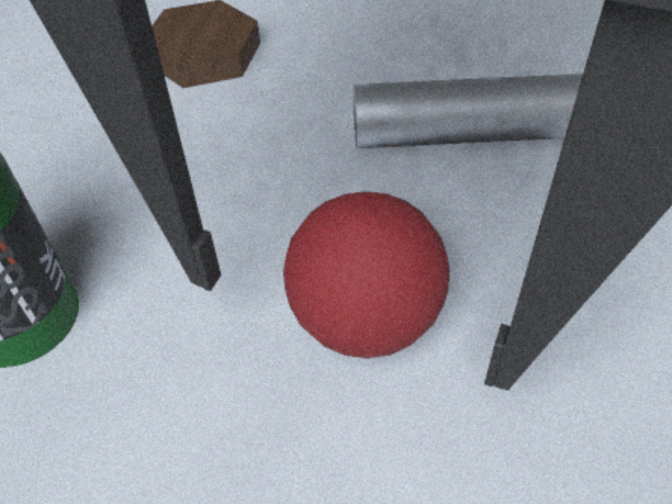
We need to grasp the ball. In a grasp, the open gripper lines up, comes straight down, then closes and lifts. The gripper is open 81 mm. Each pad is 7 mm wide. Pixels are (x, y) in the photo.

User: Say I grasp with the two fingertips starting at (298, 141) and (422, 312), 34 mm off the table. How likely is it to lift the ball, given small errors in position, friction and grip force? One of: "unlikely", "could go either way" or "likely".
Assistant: could go either way
